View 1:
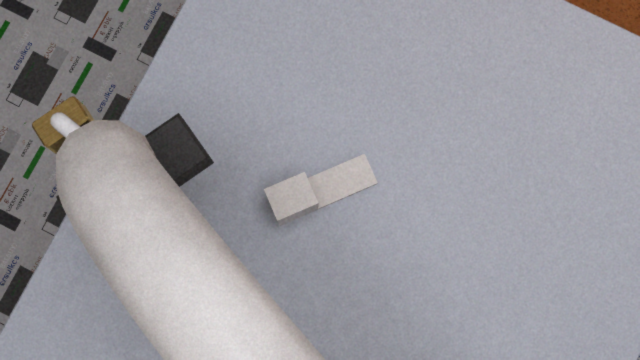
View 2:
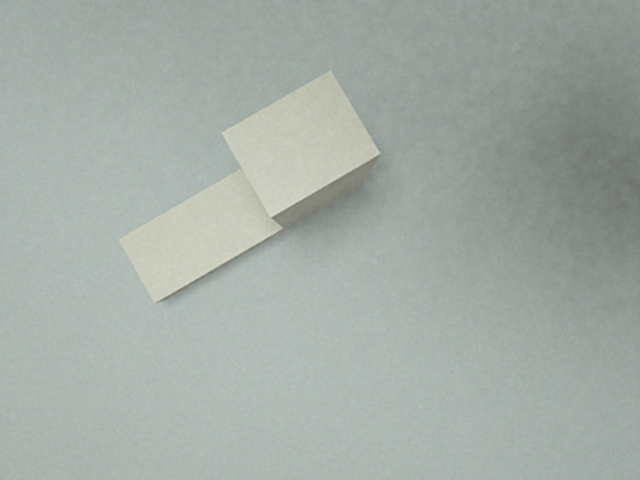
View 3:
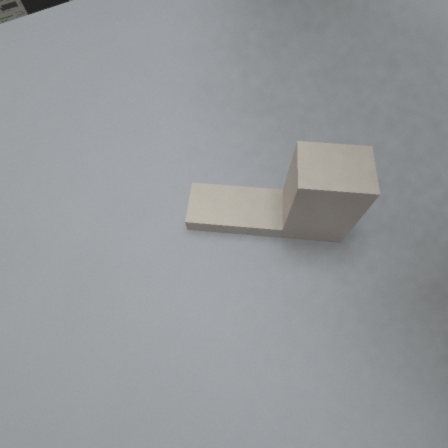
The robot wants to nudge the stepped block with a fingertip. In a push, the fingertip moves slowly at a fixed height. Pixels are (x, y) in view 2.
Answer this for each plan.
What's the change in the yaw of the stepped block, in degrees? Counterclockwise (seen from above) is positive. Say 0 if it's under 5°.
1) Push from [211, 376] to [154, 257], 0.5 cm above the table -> -19
